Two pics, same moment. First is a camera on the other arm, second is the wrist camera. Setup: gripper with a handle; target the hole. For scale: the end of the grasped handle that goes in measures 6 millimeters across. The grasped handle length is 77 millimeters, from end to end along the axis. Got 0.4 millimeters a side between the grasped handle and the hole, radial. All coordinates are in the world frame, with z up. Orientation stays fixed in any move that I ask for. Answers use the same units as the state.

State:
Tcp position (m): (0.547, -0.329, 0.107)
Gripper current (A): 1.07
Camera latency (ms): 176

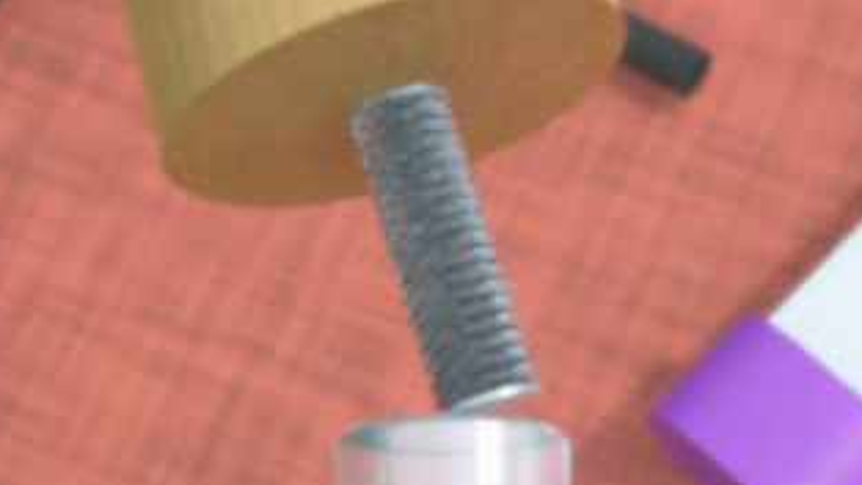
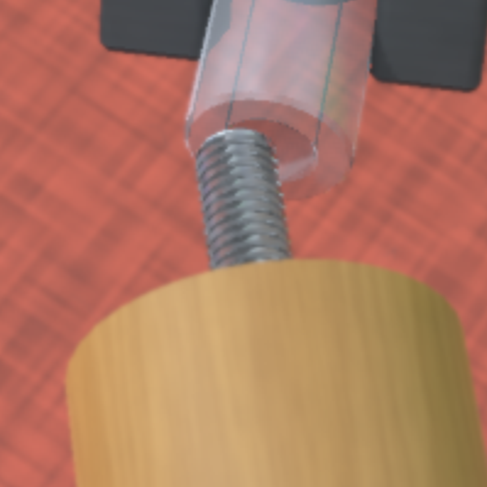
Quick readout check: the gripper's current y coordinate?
-0.329
